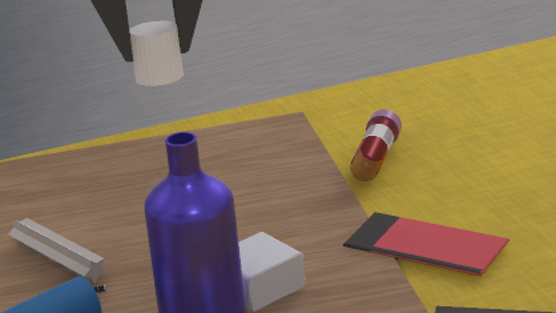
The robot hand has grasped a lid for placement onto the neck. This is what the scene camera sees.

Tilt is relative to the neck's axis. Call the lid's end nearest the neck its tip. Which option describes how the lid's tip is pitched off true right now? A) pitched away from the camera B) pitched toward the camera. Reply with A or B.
B

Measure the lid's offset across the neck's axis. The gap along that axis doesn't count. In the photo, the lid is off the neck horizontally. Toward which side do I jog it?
The right side
